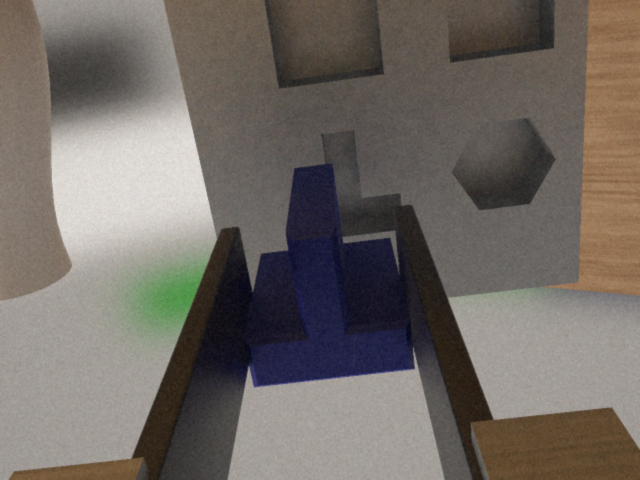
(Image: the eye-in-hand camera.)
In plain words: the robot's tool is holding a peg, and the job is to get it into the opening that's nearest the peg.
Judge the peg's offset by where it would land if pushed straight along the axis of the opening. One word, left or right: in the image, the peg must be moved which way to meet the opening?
right
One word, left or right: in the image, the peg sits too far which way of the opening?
left
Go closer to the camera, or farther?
Farther.
